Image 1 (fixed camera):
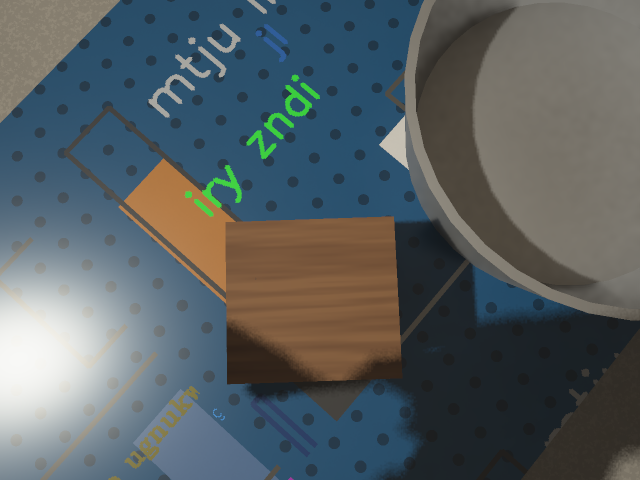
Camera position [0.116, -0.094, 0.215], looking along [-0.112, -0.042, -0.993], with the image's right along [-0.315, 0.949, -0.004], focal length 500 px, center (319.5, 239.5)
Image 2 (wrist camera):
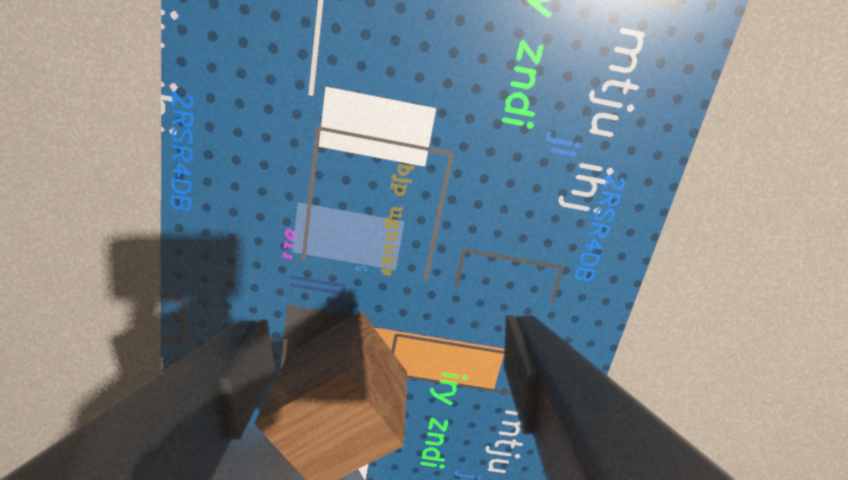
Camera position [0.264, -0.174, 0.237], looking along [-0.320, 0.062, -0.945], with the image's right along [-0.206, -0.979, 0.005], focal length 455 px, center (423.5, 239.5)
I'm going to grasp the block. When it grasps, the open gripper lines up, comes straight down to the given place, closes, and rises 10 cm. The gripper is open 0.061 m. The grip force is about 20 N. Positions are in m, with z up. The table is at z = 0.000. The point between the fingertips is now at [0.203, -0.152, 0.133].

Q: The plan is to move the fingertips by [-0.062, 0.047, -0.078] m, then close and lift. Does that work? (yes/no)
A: no

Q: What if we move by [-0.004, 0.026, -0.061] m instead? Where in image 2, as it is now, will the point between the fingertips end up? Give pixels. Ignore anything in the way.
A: [337, 279]

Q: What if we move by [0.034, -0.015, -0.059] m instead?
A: [419, 167]
